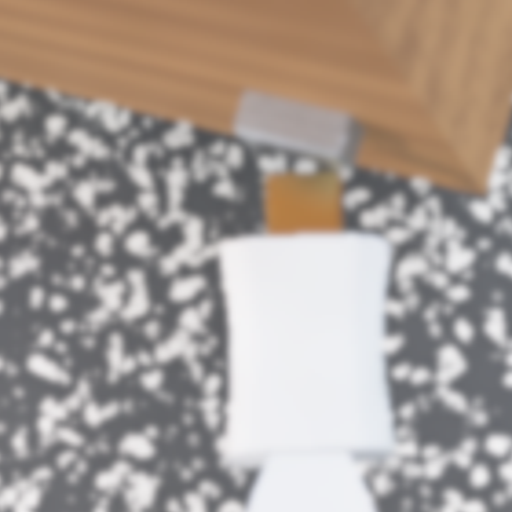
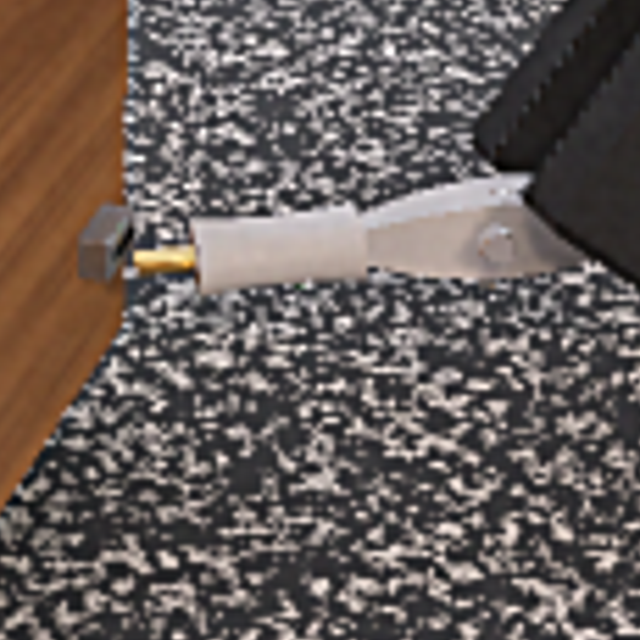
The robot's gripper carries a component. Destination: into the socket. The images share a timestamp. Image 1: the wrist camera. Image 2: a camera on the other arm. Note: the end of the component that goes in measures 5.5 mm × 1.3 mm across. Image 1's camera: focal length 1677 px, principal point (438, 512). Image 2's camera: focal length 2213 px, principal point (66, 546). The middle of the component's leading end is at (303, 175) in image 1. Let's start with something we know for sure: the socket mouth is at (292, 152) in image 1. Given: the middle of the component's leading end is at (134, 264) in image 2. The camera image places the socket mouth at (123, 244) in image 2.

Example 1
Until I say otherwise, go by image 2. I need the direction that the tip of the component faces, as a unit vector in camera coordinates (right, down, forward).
[-0.99, 0.10, 0.03]
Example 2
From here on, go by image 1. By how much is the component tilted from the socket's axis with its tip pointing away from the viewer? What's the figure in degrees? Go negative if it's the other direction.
12.0
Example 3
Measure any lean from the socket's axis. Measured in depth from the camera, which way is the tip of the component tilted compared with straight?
Away from the camera
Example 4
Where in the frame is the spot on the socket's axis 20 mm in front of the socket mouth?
(214, 418)
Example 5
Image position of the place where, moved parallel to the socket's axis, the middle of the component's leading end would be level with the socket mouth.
(306, 162)
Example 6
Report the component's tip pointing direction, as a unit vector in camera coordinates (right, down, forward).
[-0.04, -0.99, 0.17]
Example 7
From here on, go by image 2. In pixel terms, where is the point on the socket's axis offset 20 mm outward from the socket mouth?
(332, 271)
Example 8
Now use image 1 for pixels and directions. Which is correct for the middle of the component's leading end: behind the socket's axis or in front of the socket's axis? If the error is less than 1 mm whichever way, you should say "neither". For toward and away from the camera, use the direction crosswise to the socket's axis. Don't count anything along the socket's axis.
Behind
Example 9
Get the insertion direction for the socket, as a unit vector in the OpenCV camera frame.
[0.28, -0.96, 0.01]
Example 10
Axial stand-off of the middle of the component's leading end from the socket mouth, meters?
0.0010 m
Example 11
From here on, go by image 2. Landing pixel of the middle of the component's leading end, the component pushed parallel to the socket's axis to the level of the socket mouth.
(125, 262)
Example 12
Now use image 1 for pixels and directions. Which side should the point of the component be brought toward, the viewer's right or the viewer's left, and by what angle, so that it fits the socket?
The viewer's right, 16.7°
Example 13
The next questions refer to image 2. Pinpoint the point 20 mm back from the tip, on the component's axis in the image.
(346, 242)
